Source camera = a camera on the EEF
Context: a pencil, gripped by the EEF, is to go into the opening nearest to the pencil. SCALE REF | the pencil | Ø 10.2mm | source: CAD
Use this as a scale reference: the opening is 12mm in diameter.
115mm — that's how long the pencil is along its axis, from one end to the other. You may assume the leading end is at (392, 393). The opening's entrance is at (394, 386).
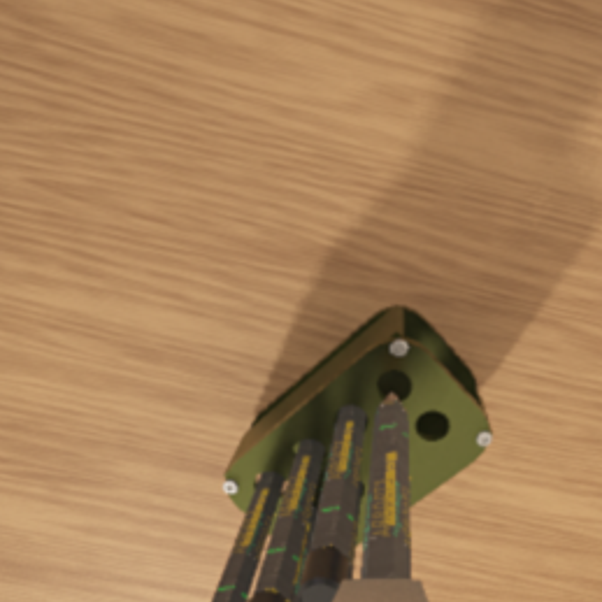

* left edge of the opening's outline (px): (376, 386)
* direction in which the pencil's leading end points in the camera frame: [0.00, -0.42, 0.91]
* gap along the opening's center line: 5.6 mm
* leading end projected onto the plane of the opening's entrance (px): (392, 386)

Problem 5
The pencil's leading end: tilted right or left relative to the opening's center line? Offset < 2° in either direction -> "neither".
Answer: neither
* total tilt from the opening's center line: 0°
